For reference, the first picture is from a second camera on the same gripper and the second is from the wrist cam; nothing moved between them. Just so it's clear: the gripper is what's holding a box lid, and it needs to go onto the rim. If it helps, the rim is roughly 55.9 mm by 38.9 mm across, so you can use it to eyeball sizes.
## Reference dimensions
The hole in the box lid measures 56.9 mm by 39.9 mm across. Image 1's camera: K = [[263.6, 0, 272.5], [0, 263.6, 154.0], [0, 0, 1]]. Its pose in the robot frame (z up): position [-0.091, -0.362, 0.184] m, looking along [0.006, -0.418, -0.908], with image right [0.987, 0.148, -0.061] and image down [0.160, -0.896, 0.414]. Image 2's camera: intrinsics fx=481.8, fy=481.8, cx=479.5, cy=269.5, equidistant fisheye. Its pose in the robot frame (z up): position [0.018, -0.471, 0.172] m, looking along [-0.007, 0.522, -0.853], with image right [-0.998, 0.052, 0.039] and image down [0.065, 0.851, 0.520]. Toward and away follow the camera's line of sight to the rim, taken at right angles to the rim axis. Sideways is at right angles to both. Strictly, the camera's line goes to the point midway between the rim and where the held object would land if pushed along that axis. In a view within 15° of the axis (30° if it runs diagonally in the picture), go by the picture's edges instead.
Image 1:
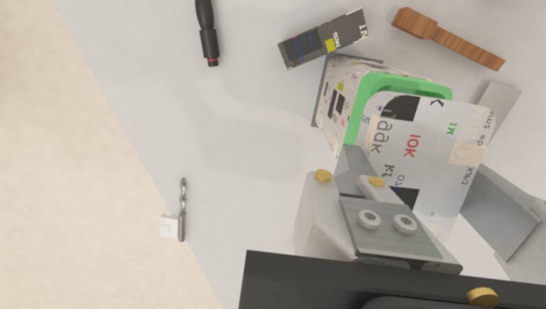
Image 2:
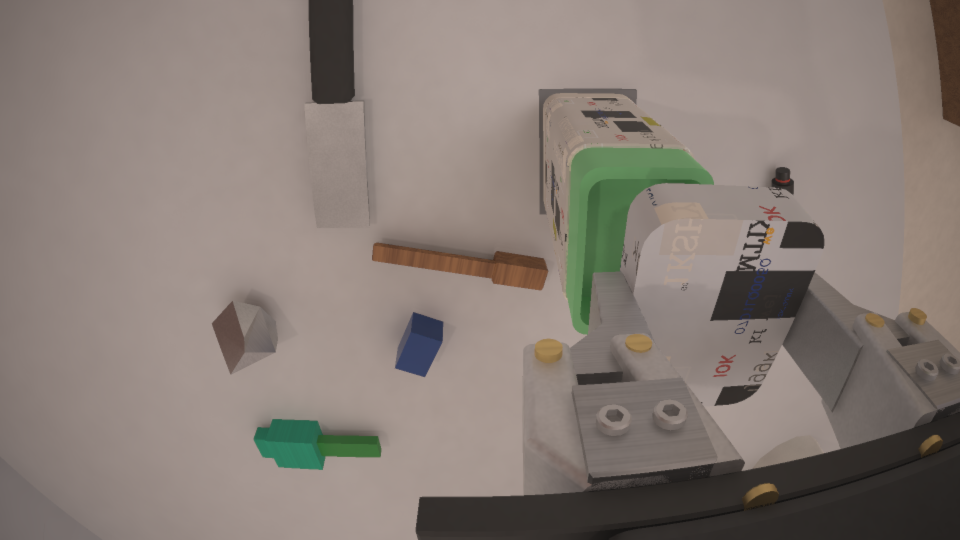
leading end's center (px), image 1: (398, 166)
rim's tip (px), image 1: (396, 138)
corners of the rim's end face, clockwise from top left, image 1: (376, 75), (457, 88), (412, 189), (344, 181)
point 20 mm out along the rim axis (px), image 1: (416, 155)
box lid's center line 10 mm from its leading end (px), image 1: (411, 176)
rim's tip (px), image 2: (641, 258)
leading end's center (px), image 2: (697, 290)
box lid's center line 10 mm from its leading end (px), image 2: (708, 318)
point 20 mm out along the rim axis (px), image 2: (660, 297)
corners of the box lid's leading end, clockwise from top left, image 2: (631, 181), (803, 188), (737, 365), (602, 370)
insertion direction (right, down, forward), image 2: [0.03, -0.52, 0.85]
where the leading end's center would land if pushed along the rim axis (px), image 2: (669, 243)
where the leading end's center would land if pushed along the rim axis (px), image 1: (377, 144)
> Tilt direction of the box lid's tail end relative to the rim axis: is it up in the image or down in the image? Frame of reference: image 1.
up
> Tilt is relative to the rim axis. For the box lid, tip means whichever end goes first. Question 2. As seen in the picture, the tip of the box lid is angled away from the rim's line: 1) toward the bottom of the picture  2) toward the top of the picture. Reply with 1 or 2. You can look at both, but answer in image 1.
1
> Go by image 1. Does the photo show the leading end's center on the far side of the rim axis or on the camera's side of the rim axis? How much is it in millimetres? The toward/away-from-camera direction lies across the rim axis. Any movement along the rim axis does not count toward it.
camera's side, 4.5 mm
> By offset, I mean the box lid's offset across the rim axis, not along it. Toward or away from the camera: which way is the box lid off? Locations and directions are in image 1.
Toward the camera
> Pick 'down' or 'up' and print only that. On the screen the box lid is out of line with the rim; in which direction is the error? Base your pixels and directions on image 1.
down
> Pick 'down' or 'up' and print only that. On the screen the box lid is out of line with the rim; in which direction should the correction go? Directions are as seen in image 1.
up
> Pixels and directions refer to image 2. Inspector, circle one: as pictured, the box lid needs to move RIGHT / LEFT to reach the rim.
Left
